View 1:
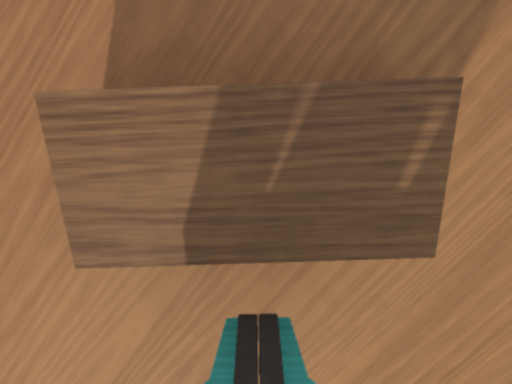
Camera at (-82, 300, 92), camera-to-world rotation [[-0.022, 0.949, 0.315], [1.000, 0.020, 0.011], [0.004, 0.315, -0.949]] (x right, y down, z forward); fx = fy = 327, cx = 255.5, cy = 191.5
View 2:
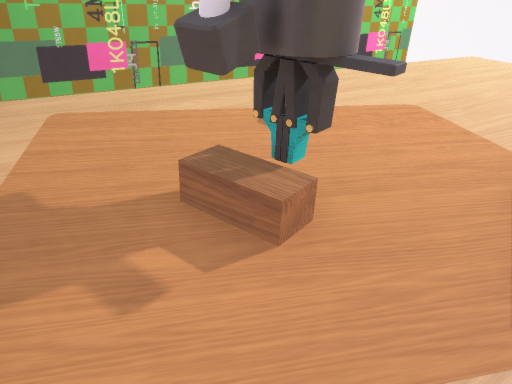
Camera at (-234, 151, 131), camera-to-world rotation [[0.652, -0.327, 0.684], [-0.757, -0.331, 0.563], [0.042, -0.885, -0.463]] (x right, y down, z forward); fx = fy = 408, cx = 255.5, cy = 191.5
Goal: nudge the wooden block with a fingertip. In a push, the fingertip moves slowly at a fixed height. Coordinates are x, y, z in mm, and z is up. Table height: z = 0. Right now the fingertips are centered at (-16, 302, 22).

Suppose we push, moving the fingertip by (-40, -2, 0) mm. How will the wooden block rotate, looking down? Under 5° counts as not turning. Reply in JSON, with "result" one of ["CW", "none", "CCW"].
{"result": "none"}
